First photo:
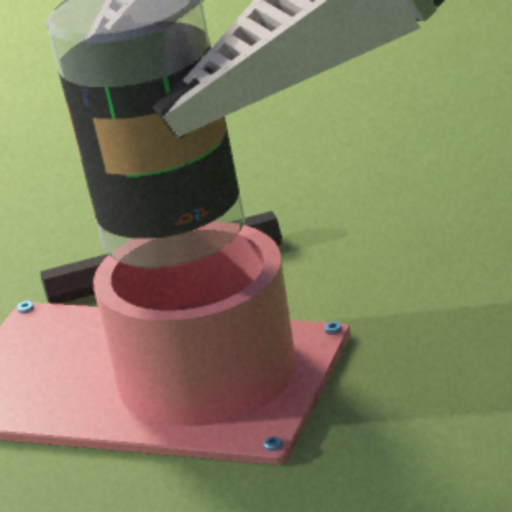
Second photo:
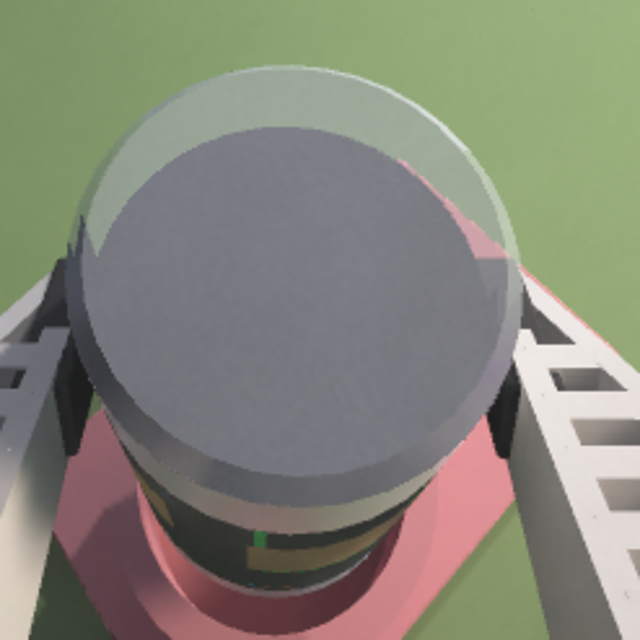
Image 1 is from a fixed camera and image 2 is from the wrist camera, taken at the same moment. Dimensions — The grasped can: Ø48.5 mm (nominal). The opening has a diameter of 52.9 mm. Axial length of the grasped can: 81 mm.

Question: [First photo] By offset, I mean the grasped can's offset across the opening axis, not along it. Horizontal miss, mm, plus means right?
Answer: -2 mm
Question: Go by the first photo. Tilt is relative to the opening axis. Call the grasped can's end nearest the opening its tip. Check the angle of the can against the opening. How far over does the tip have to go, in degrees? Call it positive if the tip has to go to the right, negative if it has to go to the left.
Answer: -1.8°
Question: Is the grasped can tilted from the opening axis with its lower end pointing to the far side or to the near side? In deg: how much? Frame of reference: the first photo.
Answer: 1.1° to the near side
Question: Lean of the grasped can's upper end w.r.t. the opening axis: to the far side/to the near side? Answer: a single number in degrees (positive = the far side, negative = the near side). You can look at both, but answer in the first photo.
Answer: 1.1
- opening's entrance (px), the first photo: (187,268)
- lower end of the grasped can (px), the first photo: (174,234)
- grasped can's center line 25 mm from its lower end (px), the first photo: (159,167)
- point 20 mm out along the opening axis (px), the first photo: (177,217)
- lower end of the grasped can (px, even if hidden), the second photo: (273,433)
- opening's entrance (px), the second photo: (272,462)
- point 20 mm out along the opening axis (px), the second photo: (271,439)
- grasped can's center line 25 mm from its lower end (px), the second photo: (277,393)
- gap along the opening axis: 0.014 m
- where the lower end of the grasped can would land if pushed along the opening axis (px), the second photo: (273,450)
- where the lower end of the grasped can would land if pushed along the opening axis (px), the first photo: (181,270)
